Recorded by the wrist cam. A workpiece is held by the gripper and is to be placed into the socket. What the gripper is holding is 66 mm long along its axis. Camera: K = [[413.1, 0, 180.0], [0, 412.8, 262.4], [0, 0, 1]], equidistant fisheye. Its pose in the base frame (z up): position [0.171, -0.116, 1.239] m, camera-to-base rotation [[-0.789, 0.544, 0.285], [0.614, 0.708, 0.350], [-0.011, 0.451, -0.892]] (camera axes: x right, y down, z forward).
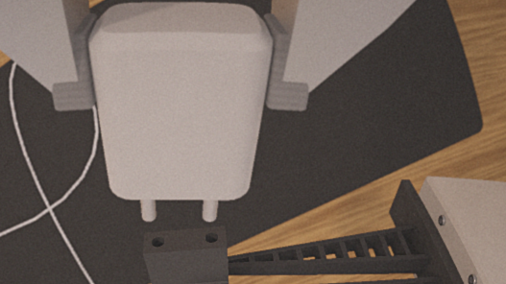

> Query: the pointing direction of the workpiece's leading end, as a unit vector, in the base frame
[0.55, 0.69, -0.48]
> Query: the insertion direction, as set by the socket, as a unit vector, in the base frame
[0.47, 0.79, -0.39]
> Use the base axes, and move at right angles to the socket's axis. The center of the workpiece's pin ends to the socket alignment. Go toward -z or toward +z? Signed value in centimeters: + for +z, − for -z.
-0.49
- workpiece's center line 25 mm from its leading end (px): (179, 156)
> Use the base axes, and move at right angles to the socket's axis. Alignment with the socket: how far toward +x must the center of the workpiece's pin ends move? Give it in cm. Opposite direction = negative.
-0.12
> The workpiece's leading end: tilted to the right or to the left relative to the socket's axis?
left
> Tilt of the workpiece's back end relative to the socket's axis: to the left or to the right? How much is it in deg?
6 degrees right
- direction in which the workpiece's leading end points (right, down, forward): [-0.01, 0.57, 0.82]
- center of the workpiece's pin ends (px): (179, 217)
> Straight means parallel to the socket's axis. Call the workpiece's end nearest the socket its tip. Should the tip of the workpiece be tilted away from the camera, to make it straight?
No
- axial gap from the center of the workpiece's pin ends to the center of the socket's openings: 1.62 cm
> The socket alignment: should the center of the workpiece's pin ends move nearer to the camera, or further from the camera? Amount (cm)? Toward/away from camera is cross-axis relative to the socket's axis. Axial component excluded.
0.53 cm further
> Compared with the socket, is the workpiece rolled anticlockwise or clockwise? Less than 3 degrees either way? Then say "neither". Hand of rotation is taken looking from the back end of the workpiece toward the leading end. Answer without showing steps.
neither
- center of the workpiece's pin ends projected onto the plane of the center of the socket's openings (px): (184, 251)
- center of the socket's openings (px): (184, 239)
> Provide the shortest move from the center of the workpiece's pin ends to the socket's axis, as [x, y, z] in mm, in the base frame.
[-1.2, -1.7, -4.9]
